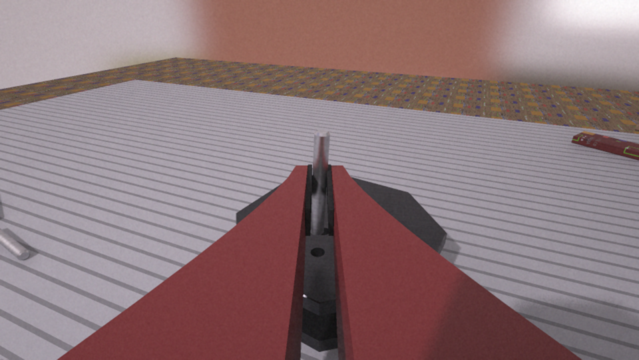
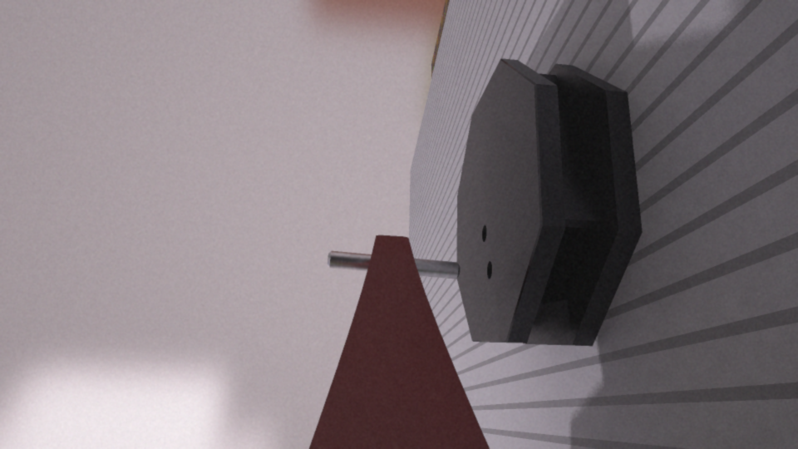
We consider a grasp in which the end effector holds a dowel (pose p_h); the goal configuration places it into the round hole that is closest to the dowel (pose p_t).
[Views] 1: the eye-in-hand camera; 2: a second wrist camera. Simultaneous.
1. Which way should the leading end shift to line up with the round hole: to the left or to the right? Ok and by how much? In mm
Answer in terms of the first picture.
0 mm
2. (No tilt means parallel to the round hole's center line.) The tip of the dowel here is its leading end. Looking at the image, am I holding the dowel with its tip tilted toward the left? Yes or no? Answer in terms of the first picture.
Yes
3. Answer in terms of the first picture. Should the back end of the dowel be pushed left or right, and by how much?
Left, 3°
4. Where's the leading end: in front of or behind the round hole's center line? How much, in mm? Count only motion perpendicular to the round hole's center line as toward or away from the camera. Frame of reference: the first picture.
in front, 1 mm
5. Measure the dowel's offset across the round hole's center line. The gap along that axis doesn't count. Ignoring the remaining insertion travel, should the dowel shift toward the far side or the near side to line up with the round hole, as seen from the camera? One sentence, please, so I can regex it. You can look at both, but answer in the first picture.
It should shift toward the far side.
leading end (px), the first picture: (316,232)
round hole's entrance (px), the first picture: (317,252)
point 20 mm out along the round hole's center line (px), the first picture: (317,208)
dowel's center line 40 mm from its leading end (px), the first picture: (322,132)
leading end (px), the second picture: (458,270)
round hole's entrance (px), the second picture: (489,270)
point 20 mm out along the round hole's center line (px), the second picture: (426,266)
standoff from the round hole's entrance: 10 mm
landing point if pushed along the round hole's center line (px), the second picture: (489,272)
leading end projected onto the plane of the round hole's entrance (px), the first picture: (316,253)
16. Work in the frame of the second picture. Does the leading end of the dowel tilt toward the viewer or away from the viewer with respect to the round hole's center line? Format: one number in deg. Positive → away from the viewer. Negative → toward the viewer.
2
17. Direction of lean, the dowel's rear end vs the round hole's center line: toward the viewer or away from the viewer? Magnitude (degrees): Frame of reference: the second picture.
toward, 2°
